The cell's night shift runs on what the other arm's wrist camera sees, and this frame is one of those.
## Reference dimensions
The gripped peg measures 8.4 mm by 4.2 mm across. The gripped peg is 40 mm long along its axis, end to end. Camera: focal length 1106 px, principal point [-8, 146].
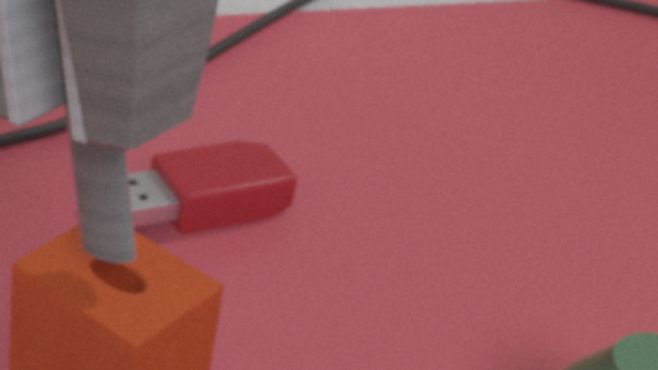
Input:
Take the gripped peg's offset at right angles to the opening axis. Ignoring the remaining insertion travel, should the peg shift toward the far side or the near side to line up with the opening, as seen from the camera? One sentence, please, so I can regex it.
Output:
It should shift toward the far side.
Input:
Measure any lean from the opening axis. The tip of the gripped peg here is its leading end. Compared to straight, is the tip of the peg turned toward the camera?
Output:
Yes
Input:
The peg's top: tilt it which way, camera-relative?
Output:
Toward the camera.
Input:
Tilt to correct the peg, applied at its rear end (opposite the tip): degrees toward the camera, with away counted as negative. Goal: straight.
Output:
9°
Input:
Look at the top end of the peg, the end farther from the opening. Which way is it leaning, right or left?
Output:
Left
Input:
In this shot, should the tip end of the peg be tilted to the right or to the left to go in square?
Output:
It should be tilted to the left.
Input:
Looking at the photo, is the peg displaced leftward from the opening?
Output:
Yes
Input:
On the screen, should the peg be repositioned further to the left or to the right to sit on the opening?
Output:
It should be repositioned further to the right.
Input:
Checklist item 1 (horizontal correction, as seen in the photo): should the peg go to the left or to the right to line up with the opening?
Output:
Right
